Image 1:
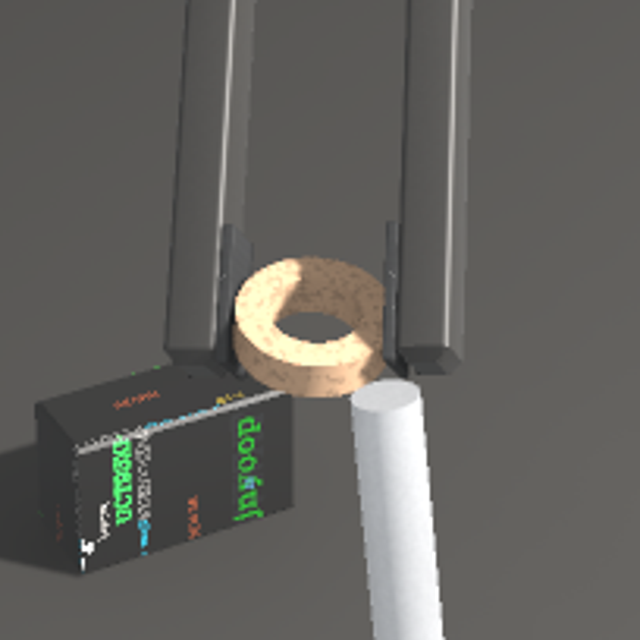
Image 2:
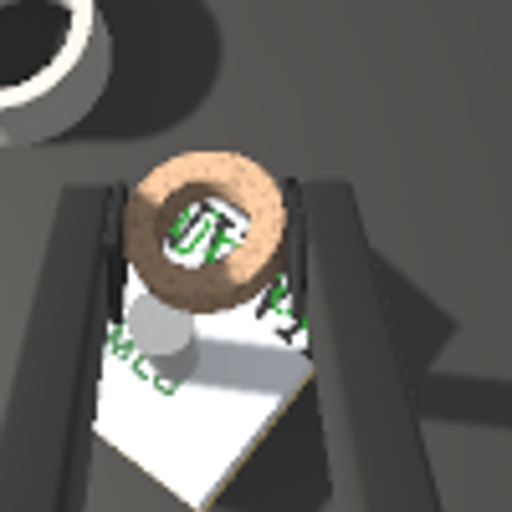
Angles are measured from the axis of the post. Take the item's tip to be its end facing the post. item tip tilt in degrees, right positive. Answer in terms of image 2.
12
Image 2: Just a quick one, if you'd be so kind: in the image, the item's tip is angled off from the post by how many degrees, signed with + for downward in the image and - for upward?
+16°
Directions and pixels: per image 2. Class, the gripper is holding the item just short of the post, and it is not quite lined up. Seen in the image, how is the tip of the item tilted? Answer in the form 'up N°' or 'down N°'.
down 16°
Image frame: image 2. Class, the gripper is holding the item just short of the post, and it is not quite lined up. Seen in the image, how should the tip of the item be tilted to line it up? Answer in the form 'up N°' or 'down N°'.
up 16°
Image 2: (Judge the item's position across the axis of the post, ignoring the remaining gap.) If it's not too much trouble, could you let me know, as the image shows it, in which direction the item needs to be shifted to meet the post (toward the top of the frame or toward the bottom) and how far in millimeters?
Toward the bottom of the frame, 7.6 mm
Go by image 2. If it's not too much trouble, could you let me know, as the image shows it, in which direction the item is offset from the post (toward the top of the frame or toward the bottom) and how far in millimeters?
Toward the top of the frame, 7.6 mm
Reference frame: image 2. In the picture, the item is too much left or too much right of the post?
Too much right
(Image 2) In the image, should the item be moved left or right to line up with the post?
Left
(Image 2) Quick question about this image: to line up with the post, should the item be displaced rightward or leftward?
It should be displaced leftward.
